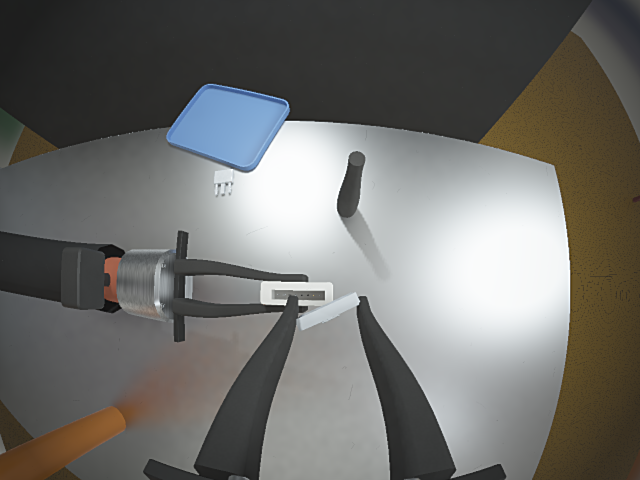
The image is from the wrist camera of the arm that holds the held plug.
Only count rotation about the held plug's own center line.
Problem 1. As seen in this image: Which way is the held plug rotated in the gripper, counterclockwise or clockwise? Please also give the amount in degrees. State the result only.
25° counterclockwise
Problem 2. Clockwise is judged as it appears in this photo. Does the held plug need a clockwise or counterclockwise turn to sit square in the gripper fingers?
Clockwise
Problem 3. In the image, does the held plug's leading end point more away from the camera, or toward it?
Away
